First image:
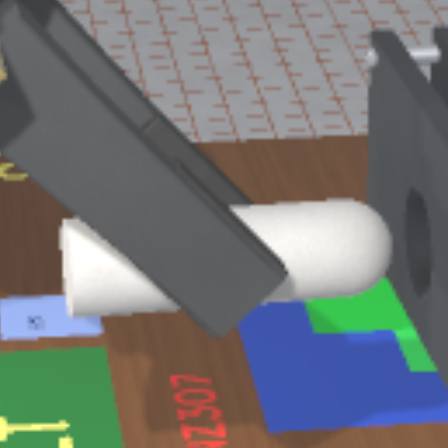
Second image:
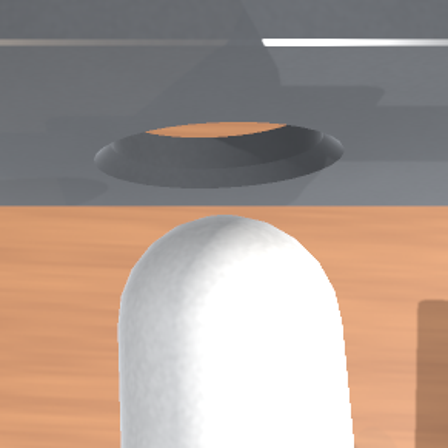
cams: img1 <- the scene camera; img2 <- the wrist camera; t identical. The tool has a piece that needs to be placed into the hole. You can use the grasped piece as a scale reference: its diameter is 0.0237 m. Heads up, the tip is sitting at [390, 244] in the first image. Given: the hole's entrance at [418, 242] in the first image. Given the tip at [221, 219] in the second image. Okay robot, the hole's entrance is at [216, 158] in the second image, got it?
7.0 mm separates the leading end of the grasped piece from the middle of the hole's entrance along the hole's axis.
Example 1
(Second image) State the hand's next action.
It's lined up and straight, so slide it straight in.
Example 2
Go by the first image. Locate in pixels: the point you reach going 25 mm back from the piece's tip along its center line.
[289, 252]
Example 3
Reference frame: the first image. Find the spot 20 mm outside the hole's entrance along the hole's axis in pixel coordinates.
[337, 248]
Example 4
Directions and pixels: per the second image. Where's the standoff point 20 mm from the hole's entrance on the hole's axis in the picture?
[227, 340]
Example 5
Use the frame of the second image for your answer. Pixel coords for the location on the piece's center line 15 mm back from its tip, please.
[229, 358]
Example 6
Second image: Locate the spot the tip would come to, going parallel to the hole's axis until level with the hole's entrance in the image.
[217, 158]
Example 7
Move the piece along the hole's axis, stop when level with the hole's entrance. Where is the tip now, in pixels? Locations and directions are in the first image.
[418, 242]
